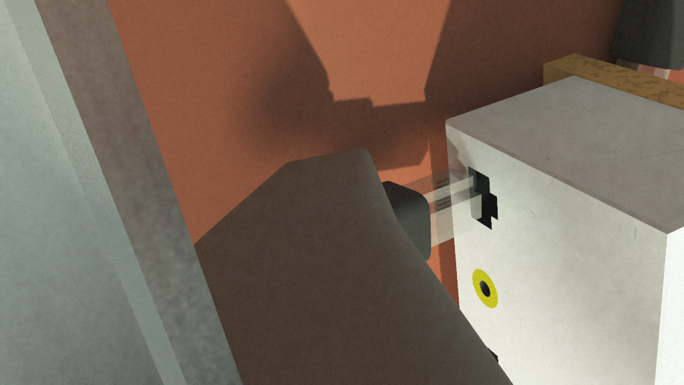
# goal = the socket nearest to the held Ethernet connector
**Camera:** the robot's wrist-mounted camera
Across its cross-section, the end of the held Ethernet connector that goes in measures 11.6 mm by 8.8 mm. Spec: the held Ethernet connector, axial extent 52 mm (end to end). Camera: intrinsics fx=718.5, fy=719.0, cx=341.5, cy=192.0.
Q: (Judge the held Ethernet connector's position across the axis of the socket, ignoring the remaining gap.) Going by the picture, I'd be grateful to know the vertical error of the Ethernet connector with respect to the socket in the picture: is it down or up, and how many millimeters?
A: Up, 1.3 mm
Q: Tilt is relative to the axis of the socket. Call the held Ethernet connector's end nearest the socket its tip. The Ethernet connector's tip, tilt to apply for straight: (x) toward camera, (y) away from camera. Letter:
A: x
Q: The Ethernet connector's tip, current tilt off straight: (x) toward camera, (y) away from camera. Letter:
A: y
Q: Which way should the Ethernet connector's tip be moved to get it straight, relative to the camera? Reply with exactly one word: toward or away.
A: toward
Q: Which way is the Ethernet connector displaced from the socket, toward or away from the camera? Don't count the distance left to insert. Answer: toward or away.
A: away
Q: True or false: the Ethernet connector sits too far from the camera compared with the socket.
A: True
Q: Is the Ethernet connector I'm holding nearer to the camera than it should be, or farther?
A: It's farther than it should be.
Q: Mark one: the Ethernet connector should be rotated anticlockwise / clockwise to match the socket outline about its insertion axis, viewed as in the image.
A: clockwise
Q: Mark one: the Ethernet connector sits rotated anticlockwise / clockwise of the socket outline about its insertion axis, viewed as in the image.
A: anticlockwise
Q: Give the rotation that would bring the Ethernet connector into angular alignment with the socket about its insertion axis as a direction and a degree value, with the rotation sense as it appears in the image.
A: clockwise 3 deg
